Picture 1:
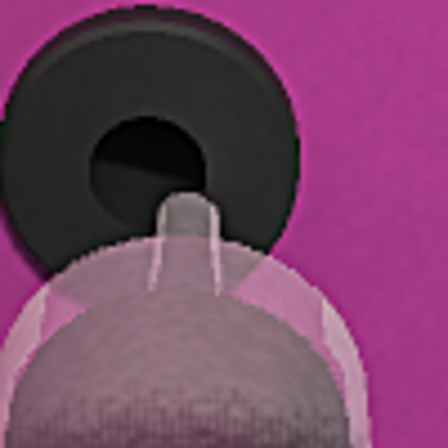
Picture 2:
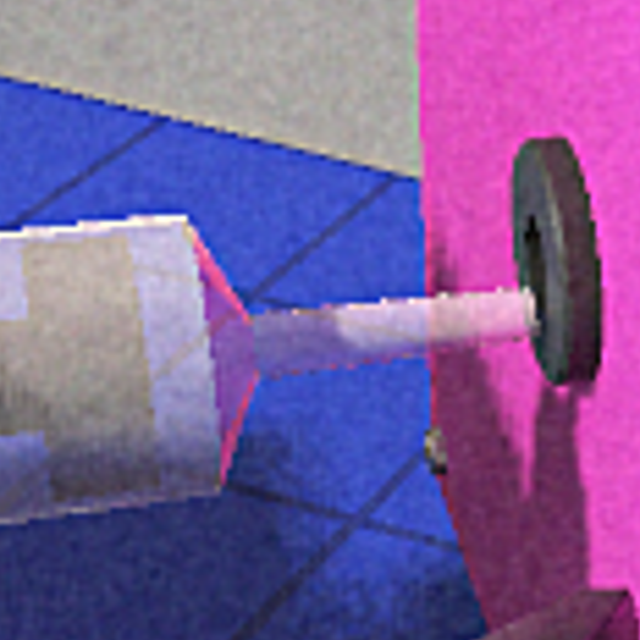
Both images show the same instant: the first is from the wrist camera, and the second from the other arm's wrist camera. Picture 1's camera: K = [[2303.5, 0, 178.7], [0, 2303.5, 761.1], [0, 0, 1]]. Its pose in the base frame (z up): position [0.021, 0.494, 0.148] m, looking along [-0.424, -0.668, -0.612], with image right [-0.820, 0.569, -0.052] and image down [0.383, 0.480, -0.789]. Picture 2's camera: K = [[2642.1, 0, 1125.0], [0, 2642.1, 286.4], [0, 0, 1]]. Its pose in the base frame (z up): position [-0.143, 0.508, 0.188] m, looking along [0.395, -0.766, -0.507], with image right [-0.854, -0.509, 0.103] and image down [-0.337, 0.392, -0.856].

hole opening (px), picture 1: (147, 173)
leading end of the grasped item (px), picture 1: (188, 221)
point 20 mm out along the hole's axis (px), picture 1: (133, 351)
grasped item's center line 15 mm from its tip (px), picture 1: (182, 354)
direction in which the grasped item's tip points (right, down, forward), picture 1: [0.02, -0.61, 0.79]
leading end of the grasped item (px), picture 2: (531, 313)
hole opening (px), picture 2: (535, 263)
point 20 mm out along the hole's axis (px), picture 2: (213, 300)
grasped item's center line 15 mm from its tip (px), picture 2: (291, 342)
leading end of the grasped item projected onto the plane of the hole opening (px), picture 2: (543, 311)
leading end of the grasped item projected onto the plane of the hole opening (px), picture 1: (188, 215)

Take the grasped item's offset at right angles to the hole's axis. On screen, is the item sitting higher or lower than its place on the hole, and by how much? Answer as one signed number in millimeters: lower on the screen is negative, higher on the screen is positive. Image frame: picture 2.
-3.2 mm

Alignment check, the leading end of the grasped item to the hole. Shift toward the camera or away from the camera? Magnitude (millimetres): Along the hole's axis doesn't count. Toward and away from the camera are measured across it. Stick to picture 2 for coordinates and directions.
away, 0.4 mm

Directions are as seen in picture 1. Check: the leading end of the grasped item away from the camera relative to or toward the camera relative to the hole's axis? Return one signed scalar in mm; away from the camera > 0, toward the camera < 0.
2.2

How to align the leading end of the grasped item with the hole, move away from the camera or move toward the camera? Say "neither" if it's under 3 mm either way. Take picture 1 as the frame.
neither
